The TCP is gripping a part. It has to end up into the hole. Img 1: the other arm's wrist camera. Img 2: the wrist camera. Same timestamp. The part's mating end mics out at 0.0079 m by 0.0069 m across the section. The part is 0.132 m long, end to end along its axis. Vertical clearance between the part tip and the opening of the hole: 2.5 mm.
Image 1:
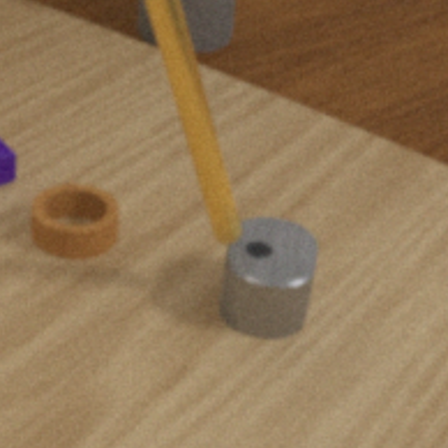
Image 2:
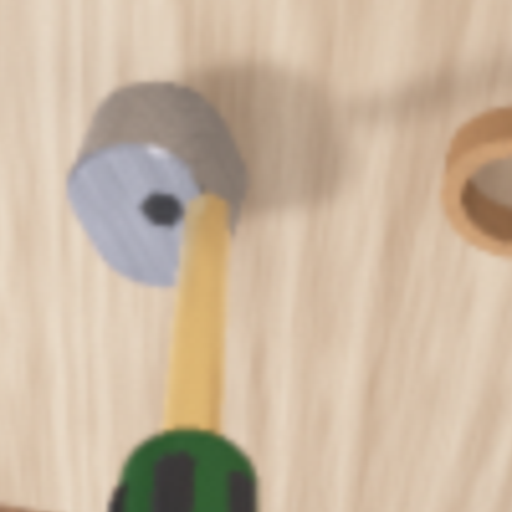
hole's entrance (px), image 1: (258, 249)
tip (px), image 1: (228, 235)
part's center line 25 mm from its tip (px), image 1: (210, 170)
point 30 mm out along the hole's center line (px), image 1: (272, 158)
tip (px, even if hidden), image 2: (207, 211)
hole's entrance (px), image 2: (162, 209)
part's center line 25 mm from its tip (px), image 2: (203, 273)
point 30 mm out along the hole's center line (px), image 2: (122, 328)
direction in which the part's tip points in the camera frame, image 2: [0.00, -0.63, 0.78]
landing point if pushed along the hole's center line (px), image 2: (210, 202)
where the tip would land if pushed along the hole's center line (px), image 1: (227, 243)
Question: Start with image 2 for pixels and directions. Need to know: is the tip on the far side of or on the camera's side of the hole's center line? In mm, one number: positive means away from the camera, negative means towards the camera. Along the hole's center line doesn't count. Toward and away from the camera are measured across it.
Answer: -5
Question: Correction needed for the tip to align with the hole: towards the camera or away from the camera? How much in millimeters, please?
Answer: 5 mm away
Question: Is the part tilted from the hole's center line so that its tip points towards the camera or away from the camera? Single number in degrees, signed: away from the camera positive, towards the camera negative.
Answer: 19.7
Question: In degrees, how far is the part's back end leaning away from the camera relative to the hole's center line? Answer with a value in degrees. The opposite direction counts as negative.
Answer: -19.7
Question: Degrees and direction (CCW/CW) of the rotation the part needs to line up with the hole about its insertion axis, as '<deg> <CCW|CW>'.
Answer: 20.3 CCW
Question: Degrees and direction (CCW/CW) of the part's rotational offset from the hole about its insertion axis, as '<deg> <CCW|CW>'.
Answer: 20.3 CW
